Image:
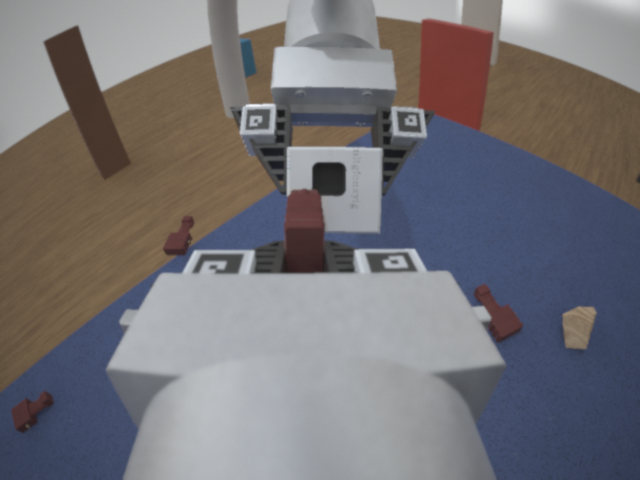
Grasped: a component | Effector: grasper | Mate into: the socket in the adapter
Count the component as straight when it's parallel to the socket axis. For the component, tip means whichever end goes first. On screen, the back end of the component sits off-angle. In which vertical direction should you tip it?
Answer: Up

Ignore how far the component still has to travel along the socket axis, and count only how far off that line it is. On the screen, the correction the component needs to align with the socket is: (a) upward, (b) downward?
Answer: (a) upward

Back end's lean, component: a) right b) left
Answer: a

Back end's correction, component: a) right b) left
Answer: b

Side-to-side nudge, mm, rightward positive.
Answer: 11.4 mm

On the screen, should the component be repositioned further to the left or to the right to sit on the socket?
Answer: It should be repositioned further to the right.

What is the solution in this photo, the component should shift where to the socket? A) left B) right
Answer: B
